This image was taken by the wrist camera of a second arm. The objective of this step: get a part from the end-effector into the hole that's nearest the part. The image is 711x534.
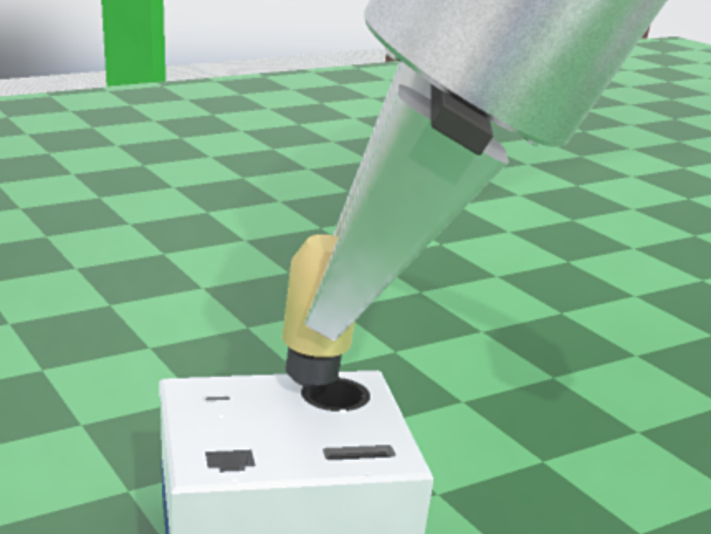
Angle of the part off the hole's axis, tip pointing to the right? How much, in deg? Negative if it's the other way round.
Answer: -3.8

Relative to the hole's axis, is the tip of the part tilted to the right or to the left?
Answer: left

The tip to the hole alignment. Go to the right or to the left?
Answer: right

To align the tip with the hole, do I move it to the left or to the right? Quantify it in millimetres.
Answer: 8.6 mm right

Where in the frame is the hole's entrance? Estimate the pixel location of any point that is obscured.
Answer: (335, 393)

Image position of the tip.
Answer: (310, 378)

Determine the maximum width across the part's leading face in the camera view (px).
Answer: 37

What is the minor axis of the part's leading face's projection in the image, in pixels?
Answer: 17

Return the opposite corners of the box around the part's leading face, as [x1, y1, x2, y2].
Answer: [292, 370, 329, 388]

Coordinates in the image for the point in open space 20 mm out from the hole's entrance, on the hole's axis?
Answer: (340, 339)

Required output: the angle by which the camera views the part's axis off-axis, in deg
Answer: 62.6

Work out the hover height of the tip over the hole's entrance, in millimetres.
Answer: 4.7

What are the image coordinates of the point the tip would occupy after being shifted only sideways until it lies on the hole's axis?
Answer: (336, 381)

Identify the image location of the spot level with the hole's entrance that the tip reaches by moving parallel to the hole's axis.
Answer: (310, 391)
